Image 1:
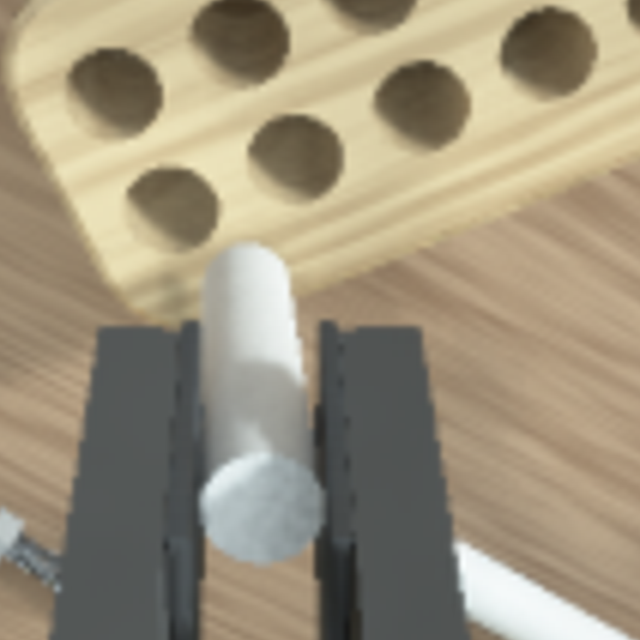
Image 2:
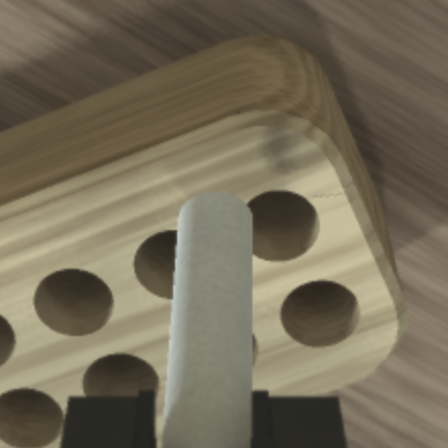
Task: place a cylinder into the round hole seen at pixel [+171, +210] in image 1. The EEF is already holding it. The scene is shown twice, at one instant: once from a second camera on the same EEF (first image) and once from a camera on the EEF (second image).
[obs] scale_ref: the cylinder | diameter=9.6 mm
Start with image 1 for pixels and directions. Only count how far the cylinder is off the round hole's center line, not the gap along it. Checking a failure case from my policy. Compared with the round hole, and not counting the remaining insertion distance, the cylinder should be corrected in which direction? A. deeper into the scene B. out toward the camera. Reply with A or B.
B

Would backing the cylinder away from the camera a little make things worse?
Yes

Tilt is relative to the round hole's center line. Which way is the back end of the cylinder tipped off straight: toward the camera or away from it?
The back end is tipped toward the camera.

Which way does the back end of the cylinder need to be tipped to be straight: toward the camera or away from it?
The back end needs to be tipped away from the camera.

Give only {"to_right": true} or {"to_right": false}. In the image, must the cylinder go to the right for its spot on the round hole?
{"to_right": false}

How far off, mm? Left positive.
-9 mm

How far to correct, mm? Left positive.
9 mm
